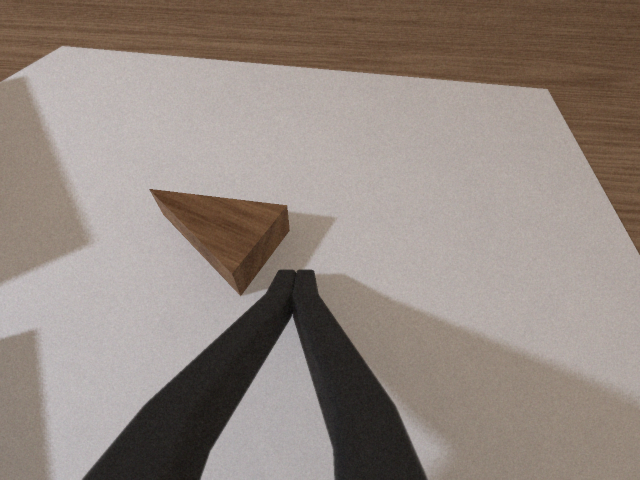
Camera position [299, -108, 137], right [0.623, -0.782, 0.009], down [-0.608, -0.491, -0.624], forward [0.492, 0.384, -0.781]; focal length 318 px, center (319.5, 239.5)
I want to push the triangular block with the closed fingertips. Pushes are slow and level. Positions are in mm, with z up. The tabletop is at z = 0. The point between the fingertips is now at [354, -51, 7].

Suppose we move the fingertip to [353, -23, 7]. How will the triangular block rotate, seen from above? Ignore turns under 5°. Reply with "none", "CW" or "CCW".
none
